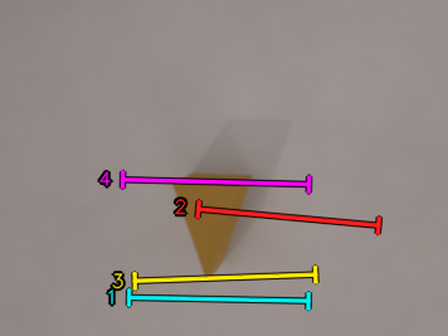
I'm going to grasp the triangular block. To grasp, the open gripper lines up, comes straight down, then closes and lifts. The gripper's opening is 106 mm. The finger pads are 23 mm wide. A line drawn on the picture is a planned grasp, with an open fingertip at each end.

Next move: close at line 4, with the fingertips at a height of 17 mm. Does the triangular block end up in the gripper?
Yes
